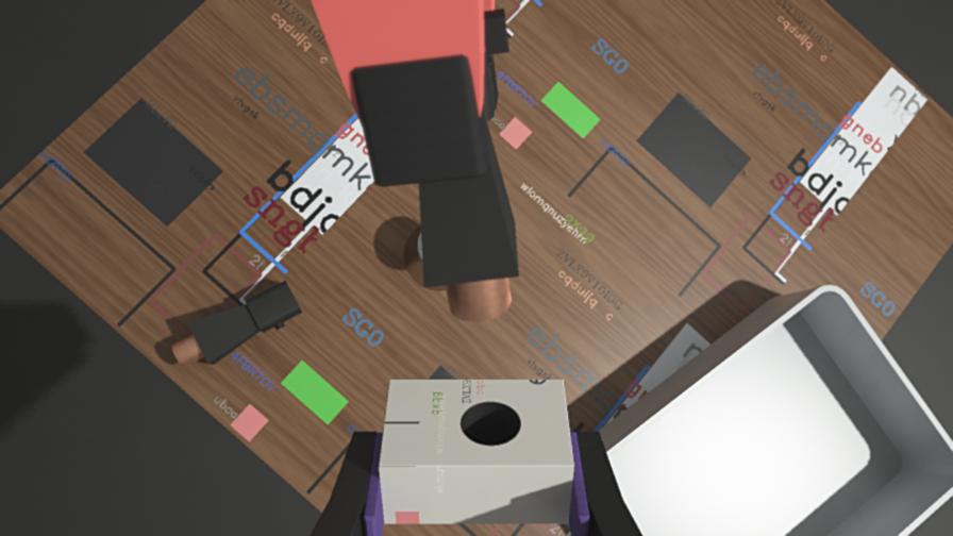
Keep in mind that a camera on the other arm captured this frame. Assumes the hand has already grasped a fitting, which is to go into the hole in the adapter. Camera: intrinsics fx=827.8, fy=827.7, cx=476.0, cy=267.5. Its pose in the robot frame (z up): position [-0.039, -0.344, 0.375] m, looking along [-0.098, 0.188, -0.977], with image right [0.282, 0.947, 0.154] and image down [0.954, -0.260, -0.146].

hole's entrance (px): (490, 423)
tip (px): (480, 305)
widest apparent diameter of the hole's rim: 59 px
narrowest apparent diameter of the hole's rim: 43 px
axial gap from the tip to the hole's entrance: 26 mm
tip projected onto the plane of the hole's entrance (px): (480, 414)
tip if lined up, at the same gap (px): (492, 313)
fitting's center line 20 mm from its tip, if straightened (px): (480, 205)

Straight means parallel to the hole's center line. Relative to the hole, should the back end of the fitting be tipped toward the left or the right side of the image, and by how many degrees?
Toward the right side, 8 degrees

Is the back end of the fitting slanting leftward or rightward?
It slants leftward.

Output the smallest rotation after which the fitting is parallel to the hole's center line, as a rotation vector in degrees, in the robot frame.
[-3, 8, -5]

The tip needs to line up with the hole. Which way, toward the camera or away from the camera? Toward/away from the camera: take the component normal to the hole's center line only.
toward

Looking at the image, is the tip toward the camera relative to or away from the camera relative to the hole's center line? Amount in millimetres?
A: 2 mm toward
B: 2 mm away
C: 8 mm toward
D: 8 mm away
B

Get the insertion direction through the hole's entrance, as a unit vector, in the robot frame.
[0.72, -0.10, -0.68]

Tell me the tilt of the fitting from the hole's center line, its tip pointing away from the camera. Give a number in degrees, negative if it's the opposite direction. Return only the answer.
-5

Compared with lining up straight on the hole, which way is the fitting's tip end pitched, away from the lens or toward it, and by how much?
Toward the lens, 5°
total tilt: 10°
